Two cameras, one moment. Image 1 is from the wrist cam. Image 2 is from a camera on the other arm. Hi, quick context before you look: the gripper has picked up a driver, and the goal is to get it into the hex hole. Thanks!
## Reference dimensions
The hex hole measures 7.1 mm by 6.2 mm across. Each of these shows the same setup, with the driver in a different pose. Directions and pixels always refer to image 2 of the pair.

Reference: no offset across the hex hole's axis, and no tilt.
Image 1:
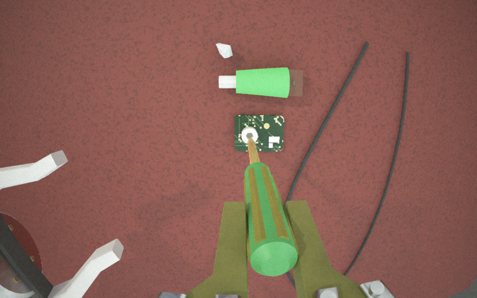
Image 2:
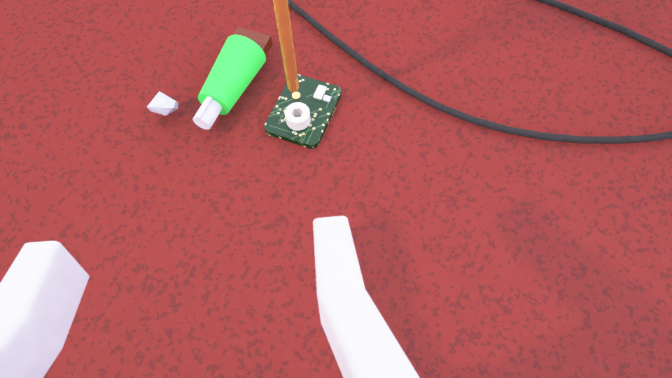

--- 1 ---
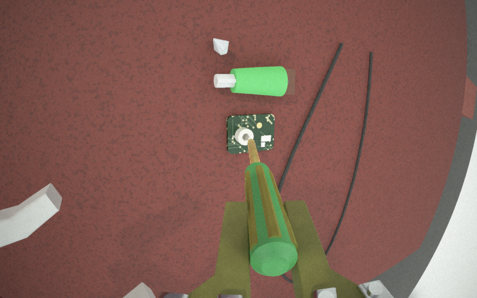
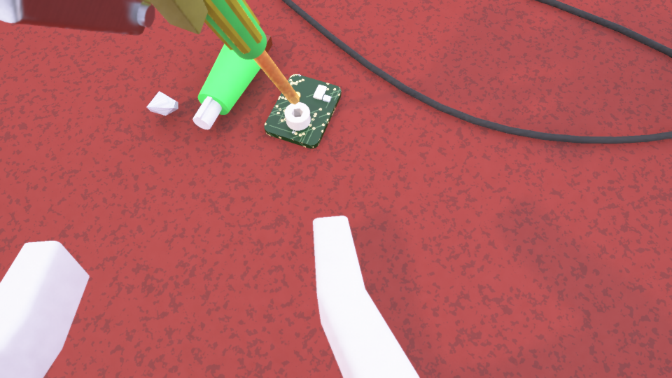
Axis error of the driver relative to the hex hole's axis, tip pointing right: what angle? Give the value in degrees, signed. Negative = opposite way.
11
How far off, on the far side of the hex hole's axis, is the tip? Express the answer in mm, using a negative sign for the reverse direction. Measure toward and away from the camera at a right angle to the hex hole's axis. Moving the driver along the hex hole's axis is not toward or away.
-1.7
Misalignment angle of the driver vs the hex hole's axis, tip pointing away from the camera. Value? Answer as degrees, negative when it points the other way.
18
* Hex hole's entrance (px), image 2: [297, 112]
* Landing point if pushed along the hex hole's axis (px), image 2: [297, 114]
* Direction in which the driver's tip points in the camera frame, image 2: [0.15, 0.10, 0.98]

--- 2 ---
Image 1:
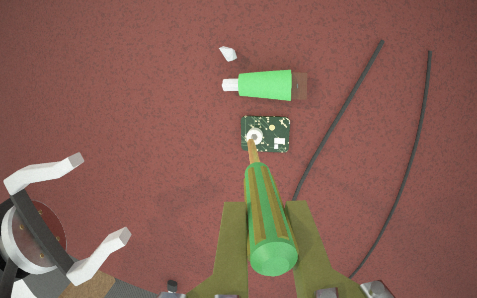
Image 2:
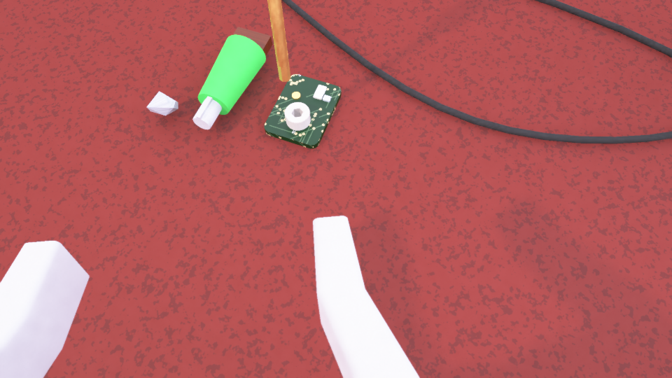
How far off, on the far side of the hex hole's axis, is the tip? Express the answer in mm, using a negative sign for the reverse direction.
2.9
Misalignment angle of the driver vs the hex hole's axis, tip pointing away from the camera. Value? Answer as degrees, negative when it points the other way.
-12
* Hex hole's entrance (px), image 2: [297, 112]
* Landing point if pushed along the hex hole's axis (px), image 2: [290, 109]
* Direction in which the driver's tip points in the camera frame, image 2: [0.02, 0.61, 0.79]
